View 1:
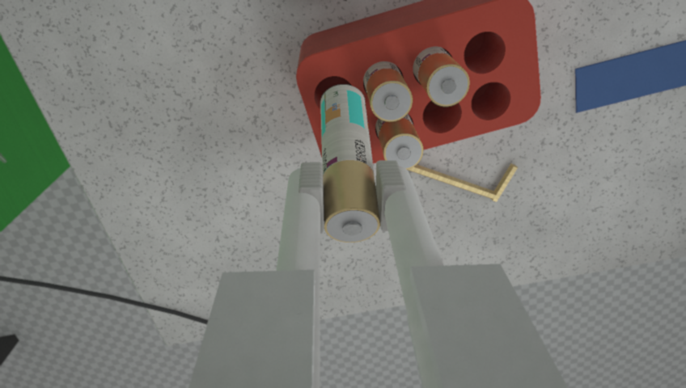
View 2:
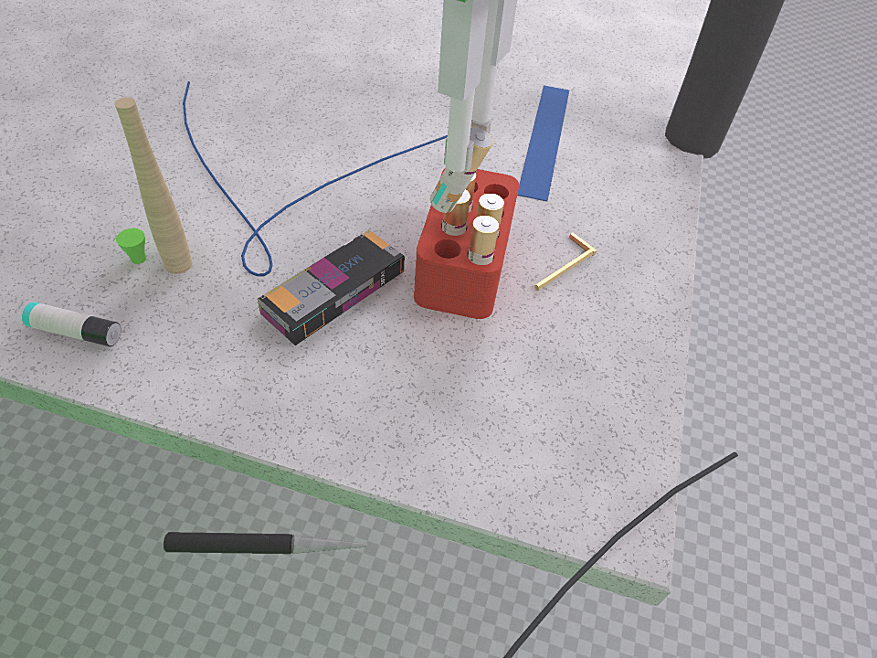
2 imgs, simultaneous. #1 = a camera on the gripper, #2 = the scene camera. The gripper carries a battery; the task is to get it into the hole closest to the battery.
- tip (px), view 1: (342,102)
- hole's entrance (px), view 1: (334,96)
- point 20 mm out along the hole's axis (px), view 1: (335,109)
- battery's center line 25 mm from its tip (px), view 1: (345,143)
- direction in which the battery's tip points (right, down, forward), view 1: [-0.05, -0.75, 0.66]
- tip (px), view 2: (441,202)
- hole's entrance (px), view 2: (447,248)
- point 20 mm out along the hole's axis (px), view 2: (449,228)
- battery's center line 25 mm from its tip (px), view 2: (455,179)
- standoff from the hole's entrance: 38.0 mm
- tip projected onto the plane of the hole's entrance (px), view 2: (438,242)
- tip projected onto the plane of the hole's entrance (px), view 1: (339,77)

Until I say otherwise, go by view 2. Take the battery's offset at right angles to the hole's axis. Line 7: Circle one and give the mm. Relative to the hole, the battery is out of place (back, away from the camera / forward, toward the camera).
Back, away from the camera, 6.0 mm

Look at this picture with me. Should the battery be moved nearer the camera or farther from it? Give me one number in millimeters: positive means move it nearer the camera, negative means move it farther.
+6.0 mm

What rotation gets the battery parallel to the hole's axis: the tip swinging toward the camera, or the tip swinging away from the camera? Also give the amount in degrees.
7° toward

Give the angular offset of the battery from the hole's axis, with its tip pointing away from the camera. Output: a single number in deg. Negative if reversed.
7

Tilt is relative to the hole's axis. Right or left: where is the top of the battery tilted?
right

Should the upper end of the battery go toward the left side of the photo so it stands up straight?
Yes

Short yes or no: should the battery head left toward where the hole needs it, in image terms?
No

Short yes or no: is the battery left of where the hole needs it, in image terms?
Yes

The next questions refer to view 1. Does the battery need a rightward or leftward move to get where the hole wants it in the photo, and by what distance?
Leftward, 3.4 mm
